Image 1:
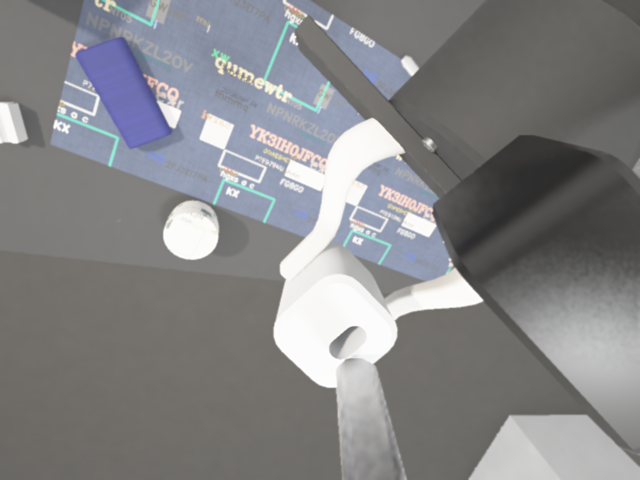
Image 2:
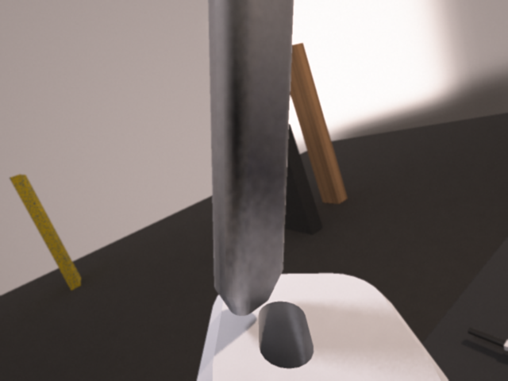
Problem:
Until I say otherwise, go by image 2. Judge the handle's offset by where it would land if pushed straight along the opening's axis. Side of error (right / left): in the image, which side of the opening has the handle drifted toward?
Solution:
Left
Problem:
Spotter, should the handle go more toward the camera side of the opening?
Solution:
Yes
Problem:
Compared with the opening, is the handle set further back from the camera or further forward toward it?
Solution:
Further back
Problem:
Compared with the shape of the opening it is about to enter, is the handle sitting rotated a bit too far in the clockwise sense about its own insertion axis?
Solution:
Yes
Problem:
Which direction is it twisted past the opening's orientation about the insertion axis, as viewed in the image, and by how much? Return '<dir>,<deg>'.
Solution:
clockwise,42
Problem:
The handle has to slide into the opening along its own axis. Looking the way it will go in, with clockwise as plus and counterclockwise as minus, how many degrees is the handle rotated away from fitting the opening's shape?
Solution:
+42°
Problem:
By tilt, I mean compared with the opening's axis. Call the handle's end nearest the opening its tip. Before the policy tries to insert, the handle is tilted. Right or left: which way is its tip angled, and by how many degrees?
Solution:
Left, 2 degrees
